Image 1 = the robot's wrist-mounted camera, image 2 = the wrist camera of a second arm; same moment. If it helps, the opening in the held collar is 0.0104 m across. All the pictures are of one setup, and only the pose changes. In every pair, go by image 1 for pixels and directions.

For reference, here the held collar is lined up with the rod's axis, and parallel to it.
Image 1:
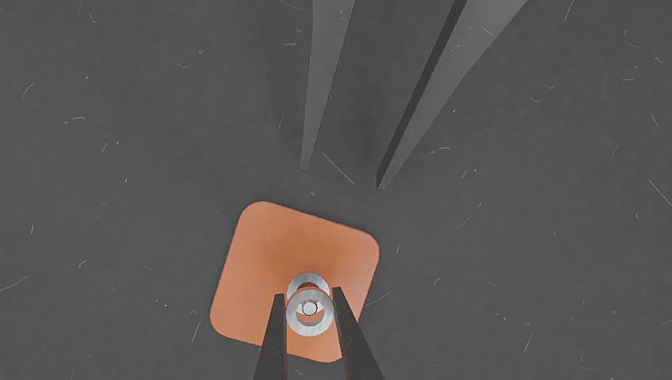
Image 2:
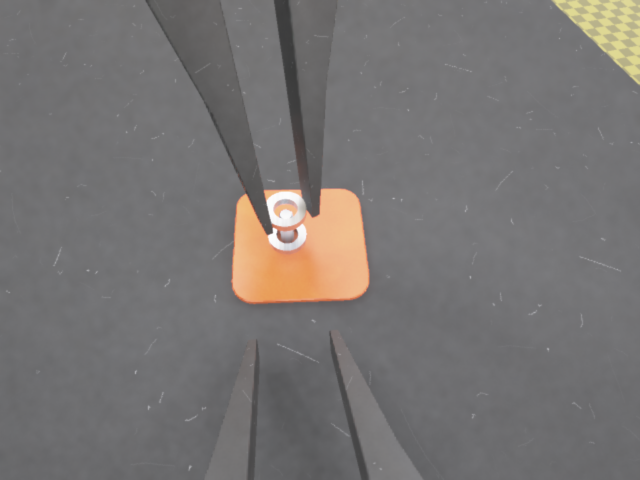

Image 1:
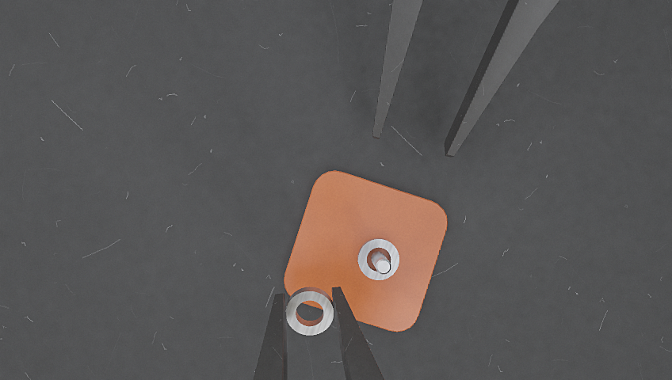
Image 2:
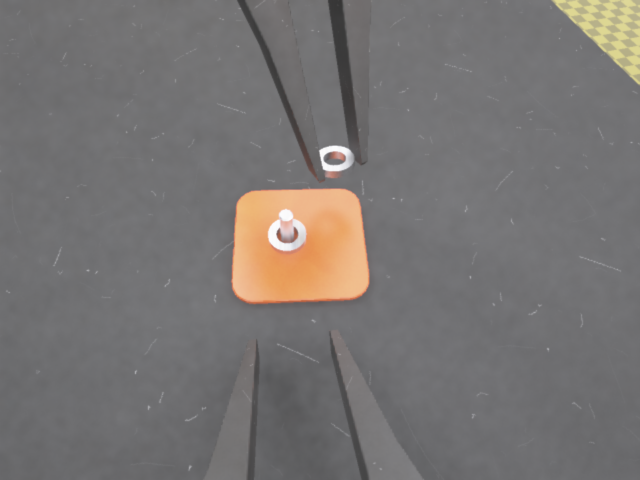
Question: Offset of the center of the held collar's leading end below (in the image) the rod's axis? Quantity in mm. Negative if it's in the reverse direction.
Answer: +15
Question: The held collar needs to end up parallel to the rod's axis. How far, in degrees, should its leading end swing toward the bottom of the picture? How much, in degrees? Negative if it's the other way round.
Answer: +11.1
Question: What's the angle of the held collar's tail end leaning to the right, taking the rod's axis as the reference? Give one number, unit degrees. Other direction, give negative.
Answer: +0.4

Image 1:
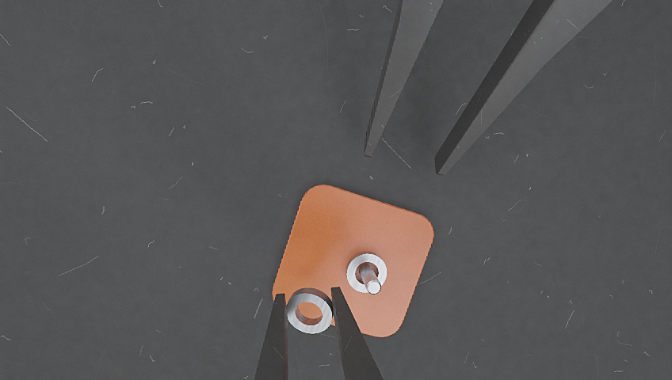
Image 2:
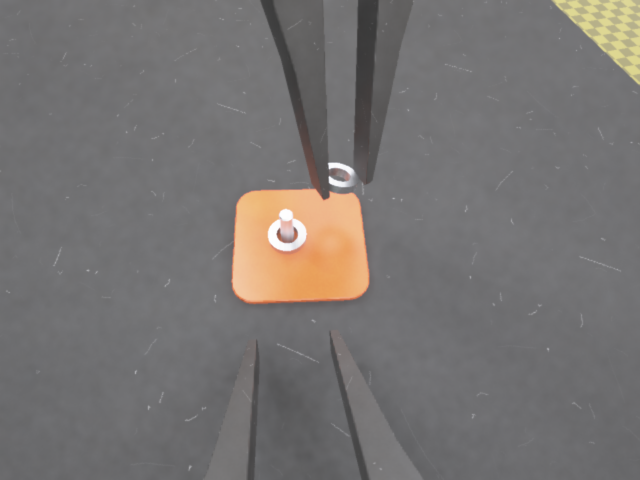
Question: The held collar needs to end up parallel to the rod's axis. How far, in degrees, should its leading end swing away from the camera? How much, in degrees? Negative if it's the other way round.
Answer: +7.0
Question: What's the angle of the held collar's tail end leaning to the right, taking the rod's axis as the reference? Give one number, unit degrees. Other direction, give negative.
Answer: -18.5

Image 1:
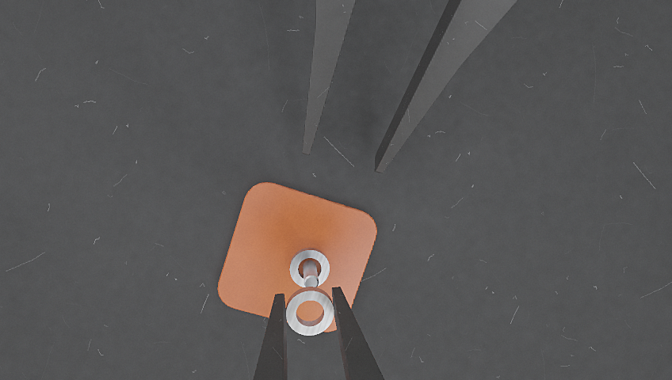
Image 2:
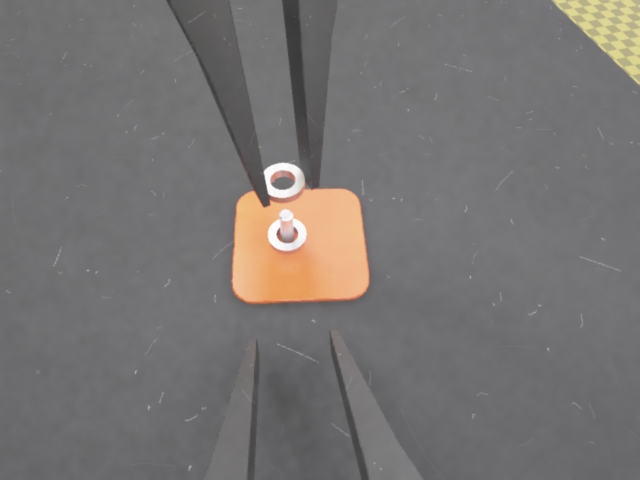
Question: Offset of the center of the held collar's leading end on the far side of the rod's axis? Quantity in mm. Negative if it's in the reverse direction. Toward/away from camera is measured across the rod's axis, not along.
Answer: +5
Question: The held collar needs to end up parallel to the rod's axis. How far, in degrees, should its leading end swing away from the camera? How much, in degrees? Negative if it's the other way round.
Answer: +1.3
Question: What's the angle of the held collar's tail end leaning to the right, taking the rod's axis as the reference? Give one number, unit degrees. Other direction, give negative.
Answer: +0.1
